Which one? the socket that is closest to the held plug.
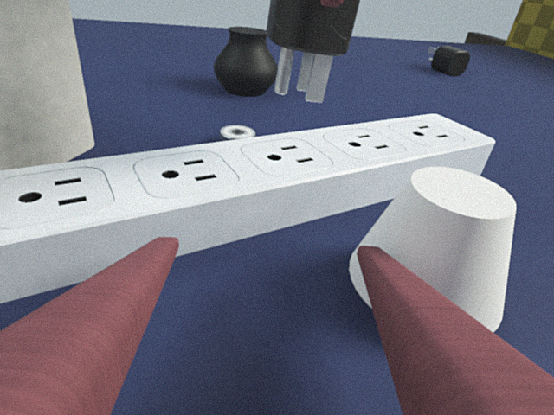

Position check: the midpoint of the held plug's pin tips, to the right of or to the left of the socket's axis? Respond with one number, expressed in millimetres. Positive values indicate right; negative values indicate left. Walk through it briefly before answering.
Tip at [295, 94], socket at [286, 155]
Gap along the axis ≈ 27.6 mm
Pushed straight in, it lands at [287, 161]
Its miss has a component of 1.5 px right
Scale that way ≈ 2.4 px/mm
Offset = 1.5 / 2.4 = 0.6 mm
=> 0.6
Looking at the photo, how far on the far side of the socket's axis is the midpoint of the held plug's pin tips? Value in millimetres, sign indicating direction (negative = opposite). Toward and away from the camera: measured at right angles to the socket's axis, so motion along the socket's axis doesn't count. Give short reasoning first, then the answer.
Tip at [295, 94], socket at [286, 155]
Gap along the axis ≈ 27.6 mm
Pushed straight in, it lands at [287, 161]
Its miss has a component of 5.7 px to the near side
Scale that way ≈ 1.05 px/mm
Offset = 5.7 / 1.05 = 5.4 mm
=> -5.4
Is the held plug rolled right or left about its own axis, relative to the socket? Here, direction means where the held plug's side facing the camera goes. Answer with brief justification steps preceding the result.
Across its tip, its midline runs from [274, 92] to [316, 96]
Matched to the socket, that would run from [276, 94] to [313, 94]
So it's rolled about 19° left
=> Left
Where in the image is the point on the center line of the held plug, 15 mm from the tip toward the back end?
[303, 52]
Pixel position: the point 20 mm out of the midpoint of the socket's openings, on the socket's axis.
[292, 109]
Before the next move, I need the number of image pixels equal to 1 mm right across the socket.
2.4
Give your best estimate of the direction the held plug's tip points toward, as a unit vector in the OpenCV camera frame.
[-0.16, 0.83, 0.53]
